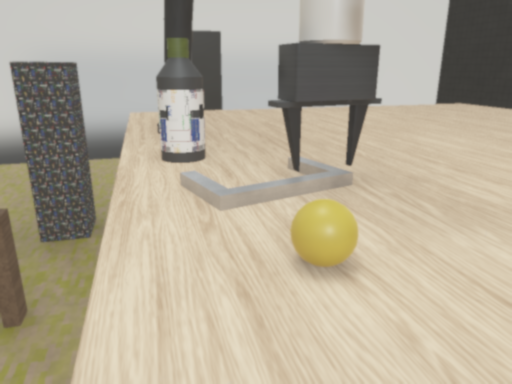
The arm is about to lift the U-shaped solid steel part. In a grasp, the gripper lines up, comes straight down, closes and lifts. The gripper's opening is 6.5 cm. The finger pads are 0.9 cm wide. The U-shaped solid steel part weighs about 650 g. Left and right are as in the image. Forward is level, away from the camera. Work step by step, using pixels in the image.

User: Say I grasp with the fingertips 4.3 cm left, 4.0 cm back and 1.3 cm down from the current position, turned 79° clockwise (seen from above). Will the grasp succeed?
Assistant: Open fingertips: [268, 182] and [307, 197]
Their height above the table: 0.5 cm
Way in: clear.
The fingers overlap it by 0.9 cm from their tips.
Width at the pads: 1.7 cm
Once gripped, the pads press on it head-on.
Weight: about 650 g
Center of mass: [274, 182], 2.5 cm horizontally from the middle of where it's gripped
The pads can hold that.
Answer: Yes
